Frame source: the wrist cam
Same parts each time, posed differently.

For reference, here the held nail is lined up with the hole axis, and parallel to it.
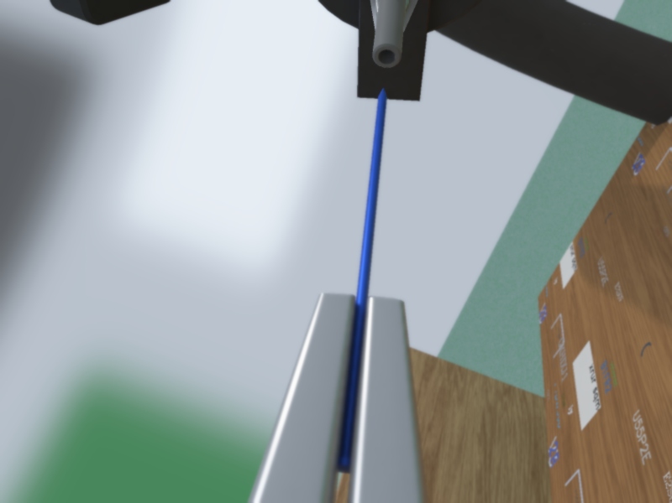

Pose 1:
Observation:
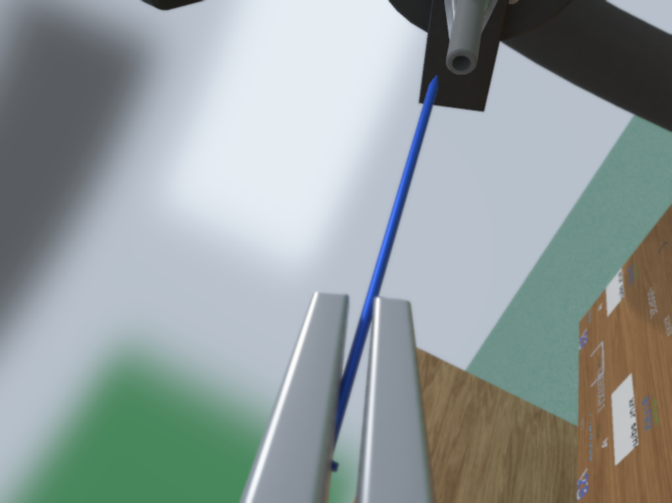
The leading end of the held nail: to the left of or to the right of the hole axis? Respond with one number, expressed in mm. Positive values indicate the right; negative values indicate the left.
-4.3
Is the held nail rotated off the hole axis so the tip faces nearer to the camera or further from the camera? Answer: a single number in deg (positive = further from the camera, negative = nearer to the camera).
-6
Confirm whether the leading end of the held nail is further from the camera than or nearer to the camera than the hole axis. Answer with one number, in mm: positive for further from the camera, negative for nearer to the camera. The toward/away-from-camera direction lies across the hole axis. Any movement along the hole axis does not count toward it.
-1.0
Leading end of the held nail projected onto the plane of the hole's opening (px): [440, 56]

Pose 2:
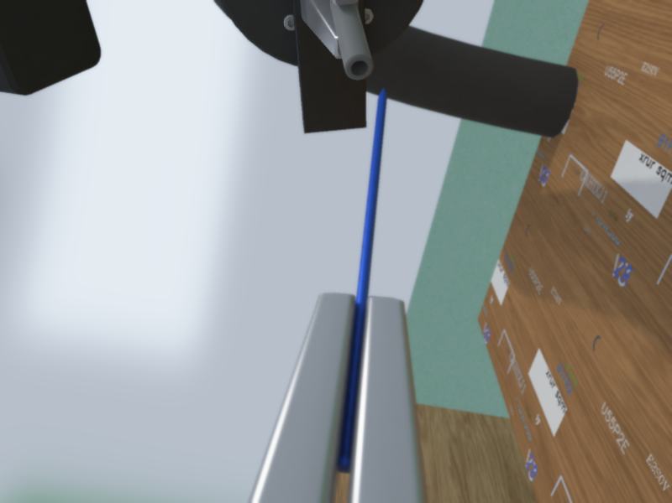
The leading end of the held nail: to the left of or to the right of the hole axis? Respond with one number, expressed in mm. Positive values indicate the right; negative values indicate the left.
3.8
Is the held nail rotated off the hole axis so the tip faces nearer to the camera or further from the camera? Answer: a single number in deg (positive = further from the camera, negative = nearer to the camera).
-2
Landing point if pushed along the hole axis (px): [376, 65]

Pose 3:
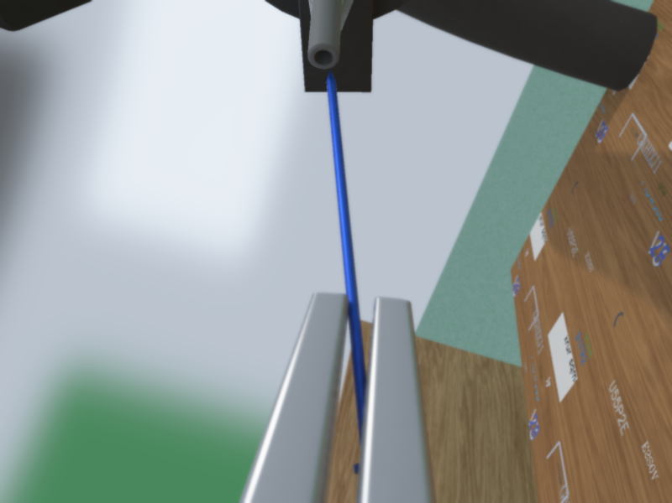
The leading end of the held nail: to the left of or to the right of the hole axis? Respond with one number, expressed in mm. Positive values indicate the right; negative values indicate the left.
1.5
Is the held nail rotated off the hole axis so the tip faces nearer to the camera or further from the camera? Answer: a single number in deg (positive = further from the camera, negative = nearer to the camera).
-2
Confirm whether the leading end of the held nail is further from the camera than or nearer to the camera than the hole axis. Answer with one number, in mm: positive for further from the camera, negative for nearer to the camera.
3.1
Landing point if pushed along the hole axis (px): [330, 70]

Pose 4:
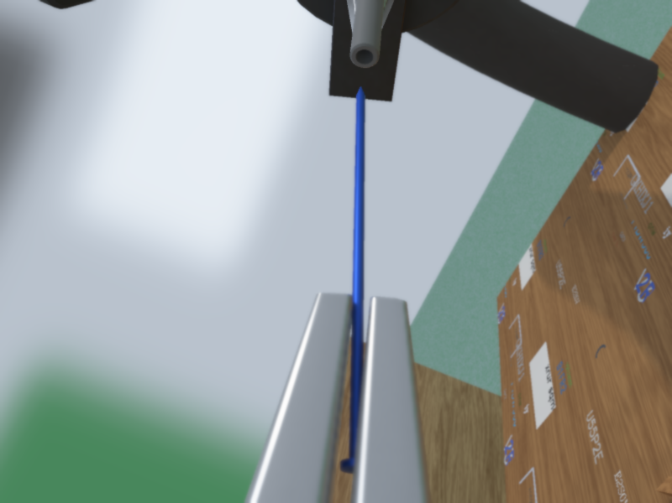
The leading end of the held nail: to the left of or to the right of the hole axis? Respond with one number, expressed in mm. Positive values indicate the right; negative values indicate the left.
-0.1
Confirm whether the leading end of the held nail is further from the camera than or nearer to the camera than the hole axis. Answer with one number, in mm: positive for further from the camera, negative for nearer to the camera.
1.5
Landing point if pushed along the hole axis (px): [363, 62]
